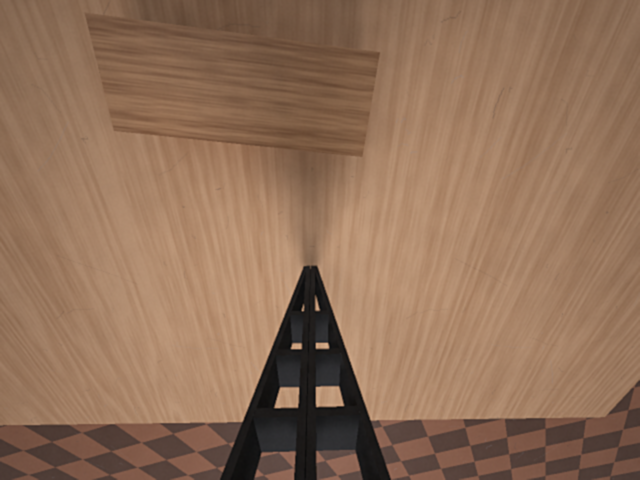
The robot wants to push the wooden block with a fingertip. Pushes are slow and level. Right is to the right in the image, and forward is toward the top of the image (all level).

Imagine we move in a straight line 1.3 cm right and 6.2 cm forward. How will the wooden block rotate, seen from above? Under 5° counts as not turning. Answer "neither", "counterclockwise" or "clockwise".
counterclockwise

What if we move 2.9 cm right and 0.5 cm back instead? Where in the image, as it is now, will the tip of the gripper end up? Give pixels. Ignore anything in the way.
(378, 285)

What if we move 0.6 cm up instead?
(310, 285)
